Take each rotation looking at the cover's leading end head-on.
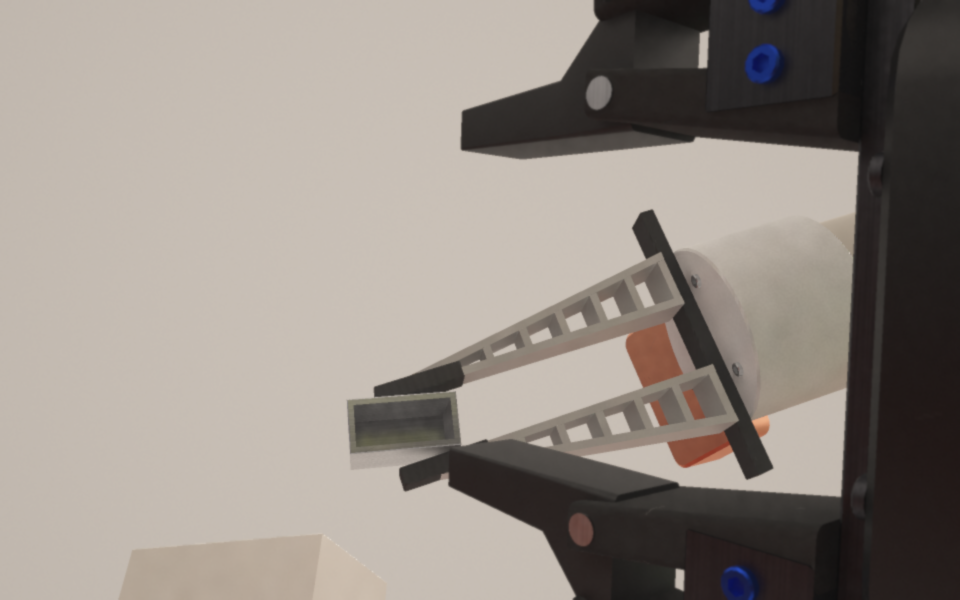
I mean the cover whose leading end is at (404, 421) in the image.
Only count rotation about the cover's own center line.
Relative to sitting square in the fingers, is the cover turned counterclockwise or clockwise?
Clockwise

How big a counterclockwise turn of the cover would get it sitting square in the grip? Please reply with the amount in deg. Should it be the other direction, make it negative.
13

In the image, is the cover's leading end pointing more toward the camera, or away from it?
Toward
